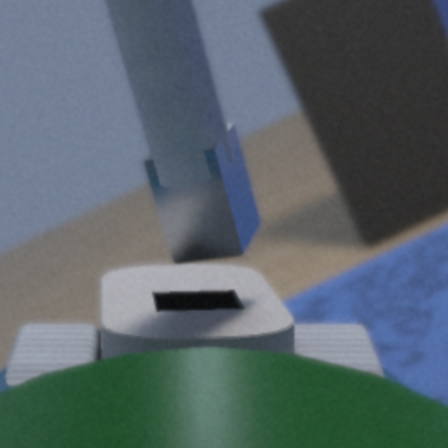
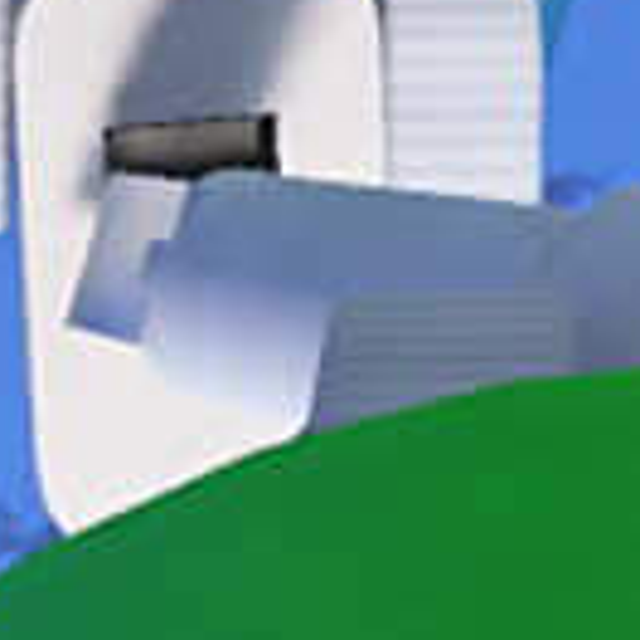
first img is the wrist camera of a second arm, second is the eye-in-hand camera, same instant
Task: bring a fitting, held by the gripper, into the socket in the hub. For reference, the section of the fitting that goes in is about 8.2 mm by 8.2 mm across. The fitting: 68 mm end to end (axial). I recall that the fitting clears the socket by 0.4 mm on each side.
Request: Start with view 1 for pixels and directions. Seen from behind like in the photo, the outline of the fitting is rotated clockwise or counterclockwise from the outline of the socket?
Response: clockwise
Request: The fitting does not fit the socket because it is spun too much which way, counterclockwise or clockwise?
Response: clockwise
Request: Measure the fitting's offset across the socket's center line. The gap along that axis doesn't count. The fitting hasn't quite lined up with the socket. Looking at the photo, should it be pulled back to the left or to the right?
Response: It should be pulled back to the left.
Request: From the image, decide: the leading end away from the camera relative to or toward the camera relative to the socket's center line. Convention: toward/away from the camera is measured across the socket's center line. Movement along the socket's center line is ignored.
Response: Away
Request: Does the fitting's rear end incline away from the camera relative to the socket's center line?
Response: No
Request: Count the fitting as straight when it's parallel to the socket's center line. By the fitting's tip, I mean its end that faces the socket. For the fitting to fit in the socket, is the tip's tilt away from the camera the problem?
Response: Yes
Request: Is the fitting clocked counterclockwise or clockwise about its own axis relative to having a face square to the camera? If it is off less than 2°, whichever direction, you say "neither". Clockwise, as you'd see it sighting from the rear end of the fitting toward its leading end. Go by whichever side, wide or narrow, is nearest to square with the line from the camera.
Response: Clockwise
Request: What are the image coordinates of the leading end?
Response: (218, 244)
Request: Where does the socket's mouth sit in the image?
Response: (197, 300)
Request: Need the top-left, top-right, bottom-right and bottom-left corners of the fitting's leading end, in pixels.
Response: (196, 233), (259, 225), (242, 256), (176, 264)
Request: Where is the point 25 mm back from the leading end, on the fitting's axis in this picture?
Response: (158, 31)
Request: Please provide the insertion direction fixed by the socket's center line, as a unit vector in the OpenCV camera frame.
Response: [0.01, 0.99, 0.11]
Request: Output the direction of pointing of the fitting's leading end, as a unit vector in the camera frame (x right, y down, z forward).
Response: [0.27, 0.91, 0.31]
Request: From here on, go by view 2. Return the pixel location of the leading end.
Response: (156, 269)
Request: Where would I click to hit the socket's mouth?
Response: (194, 204)
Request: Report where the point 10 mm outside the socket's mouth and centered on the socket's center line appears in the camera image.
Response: (211, 256)
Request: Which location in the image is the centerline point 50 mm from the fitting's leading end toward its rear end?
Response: (570, 354)
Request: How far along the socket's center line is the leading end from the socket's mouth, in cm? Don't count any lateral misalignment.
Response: 0.59 cm
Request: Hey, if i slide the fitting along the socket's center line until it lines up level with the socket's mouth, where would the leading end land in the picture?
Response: (148, 238)
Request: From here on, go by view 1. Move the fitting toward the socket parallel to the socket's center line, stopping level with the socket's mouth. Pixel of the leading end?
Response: (219, 296)
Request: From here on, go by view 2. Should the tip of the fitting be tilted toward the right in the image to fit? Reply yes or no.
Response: yes
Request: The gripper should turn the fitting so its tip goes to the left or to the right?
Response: So the tip goes to the right.
